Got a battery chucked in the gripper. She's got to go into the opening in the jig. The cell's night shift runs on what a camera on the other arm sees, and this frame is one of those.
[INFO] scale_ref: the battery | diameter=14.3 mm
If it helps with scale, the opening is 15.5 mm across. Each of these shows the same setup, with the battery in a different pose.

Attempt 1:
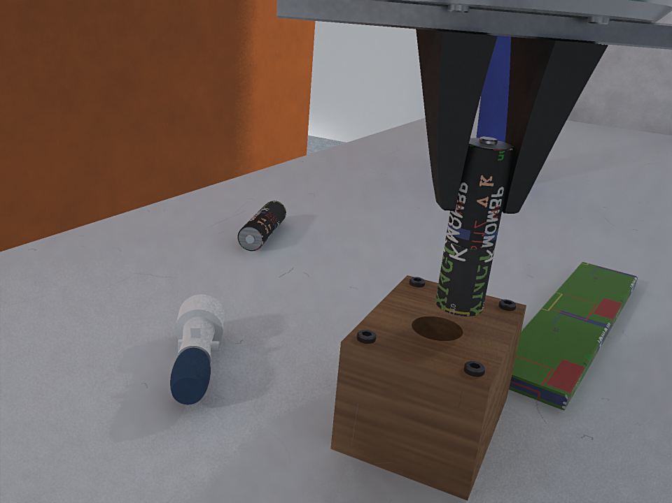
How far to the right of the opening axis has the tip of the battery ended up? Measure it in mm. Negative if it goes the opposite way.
5.3
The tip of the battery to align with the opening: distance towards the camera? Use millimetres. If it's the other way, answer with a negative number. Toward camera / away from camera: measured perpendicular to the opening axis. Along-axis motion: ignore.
3.8

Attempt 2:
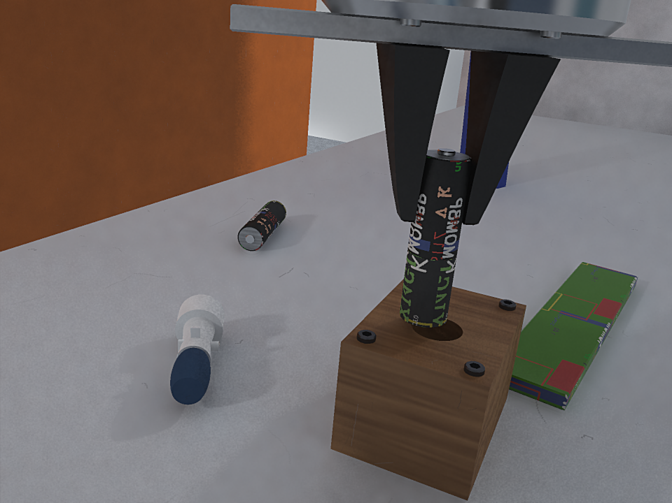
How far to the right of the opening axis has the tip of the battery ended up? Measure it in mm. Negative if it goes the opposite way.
-4.7
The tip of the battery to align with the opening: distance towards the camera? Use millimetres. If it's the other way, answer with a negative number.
0.3

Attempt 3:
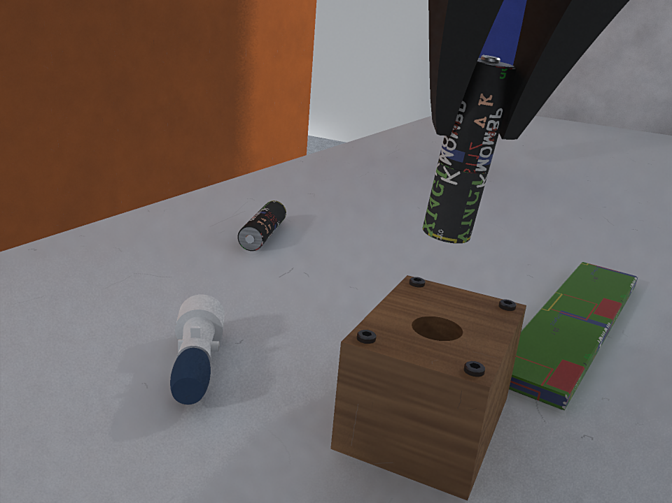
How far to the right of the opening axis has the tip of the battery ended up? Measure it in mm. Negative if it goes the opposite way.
-1.7
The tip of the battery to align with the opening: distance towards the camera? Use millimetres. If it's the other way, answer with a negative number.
5.7

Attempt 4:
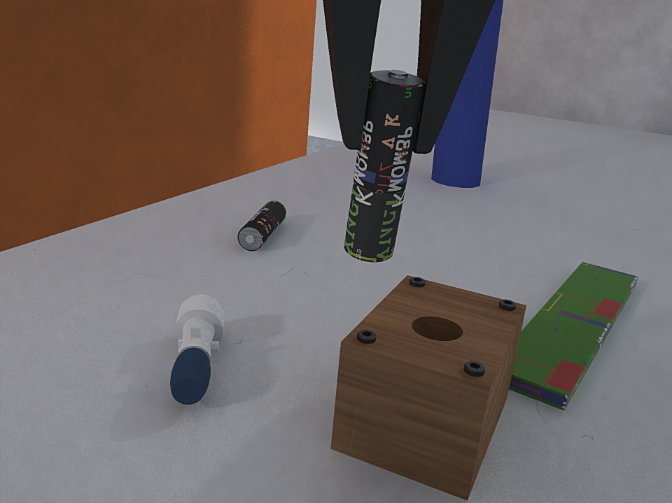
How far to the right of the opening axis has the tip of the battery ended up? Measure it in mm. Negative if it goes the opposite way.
-22.9
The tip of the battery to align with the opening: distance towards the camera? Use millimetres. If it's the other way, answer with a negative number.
-3.9

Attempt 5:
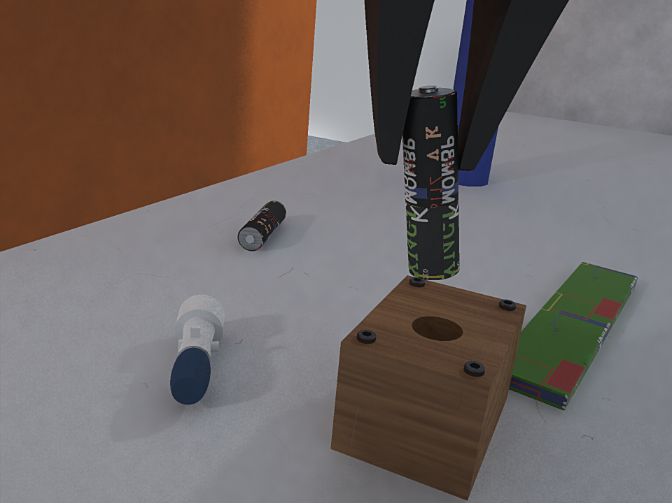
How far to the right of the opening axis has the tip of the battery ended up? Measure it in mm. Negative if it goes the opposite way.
-3.4
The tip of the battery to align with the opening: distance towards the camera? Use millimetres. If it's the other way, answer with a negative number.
-5.1

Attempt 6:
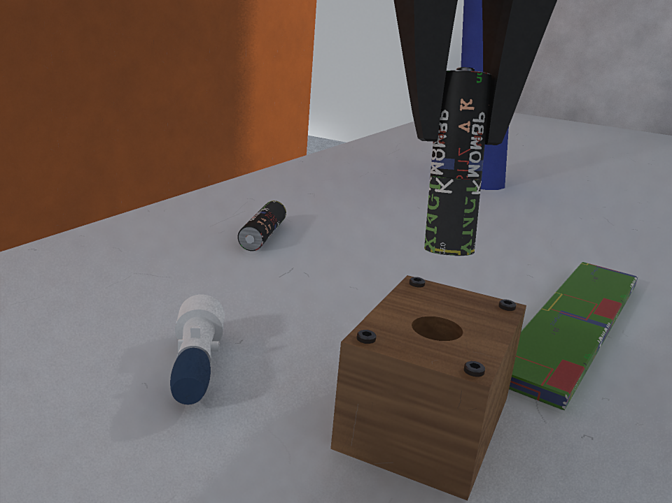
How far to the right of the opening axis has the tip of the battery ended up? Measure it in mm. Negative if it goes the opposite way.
0.0
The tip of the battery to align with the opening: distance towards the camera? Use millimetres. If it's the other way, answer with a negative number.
-0.1

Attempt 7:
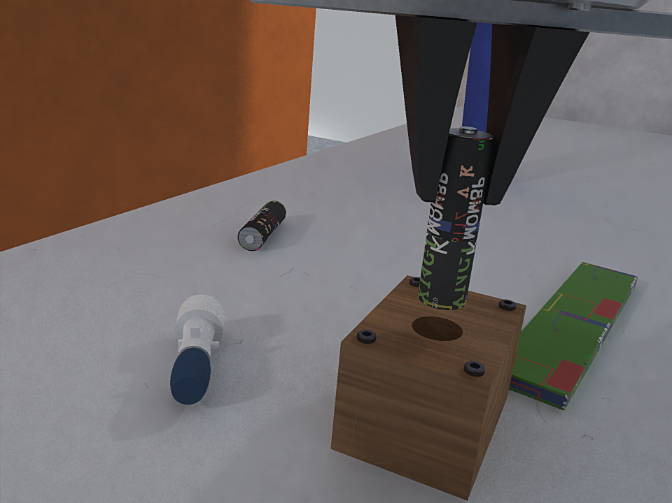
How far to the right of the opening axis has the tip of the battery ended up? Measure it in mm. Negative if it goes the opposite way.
0.0
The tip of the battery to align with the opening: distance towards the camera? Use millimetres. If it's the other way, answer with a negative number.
0.0

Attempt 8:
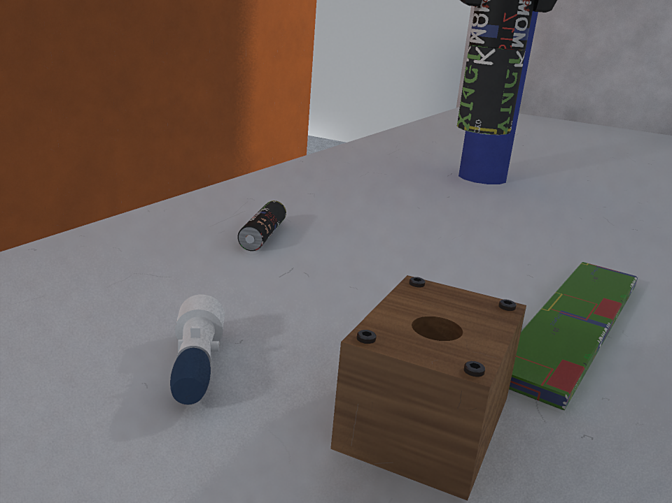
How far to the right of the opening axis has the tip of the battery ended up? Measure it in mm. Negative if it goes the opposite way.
3.9
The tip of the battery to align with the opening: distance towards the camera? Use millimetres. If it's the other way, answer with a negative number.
1.5
